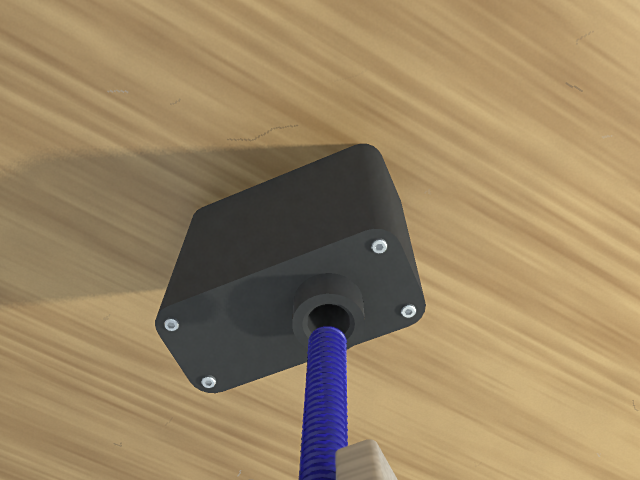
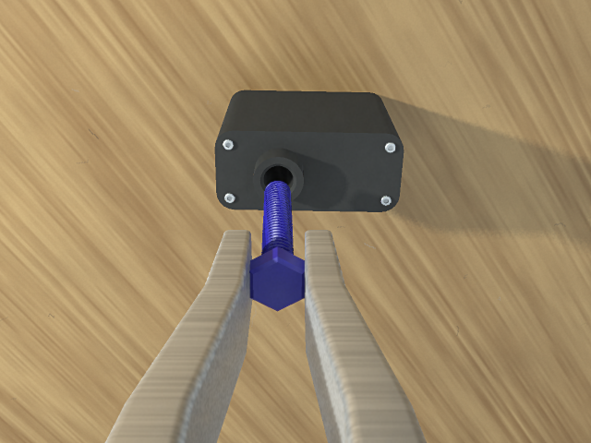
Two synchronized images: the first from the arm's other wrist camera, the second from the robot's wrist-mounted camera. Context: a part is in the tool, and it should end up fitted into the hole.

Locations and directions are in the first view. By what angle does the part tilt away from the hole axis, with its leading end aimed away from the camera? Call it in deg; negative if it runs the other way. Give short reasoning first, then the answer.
If it were straight, the part would be seen about 36° from end-on
It's seen about 36° from end-on
Its tail end leans 36 - 36 = 0°
So: 0

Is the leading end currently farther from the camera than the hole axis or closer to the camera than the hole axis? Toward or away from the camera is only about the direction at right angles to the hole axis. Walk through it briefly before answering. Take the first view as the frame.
The first view: leading end at (327, 341), hole at (328, 324)
The second view: leading end at (277, 192), hole at (278, 181)
Let g be the gap along the axis, d the offset away from the first view's camera, and s the offset to the right in the first view
s ≈ -0.4 mm
In the first view it looks 4.2 mm out along the axis: 0.57 g + 0.82 d = 4.2
In the second view it looks 4.2 mm out along the axis: 0.37 g - 0.88 d - 0.31 s = 4.2
Solving: g = 8.7 mm, d = -1.0 mm
So: closer

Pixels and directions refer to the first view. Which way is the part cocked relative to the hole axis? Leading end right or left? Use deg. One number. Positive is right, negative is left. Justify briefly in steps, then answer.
Leading end at (327, 341)
30 mm back along its center line: (325, 422)
If it were straight, that would be at (328, 423)
The difference has a component of 3.7 px left
At about 4.6 px/mm, that's 3.7 / 4.6 = 0.8 mm
Its tail end leans asin(0.8 / 30) = 2° that way, so its leading end points right
So: 2
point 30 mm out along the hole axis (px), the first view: (330, 399)
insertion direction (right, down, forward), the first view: [0.00, -0.47, 0.88]
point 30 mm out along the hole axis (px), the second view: (276, 213)
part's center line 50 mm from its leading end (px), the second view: (277, 258)
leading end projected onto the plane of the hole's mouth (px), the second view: (278, 183)
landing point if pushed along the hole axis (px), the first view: (327, 321)
